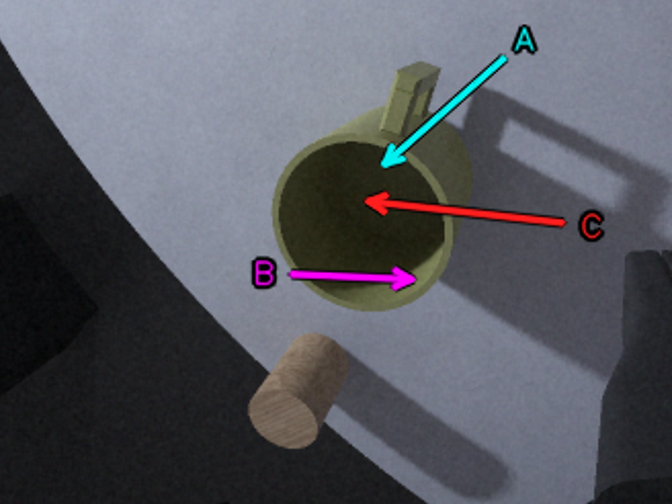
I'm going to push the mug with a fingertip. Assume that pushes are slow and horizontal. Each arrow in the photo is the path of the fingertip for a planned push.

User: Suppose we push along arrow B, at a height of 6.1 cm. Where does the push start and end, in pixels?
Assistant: From [292, 274] to [411, 279]

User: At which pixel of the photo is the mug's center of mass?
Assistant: [389, 183]

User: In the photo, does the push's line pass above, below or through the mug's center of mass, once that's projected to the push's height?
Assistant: Below it

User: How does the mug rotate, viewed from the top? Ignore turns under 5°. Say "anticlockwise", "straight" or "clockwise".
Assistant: anticlockwise
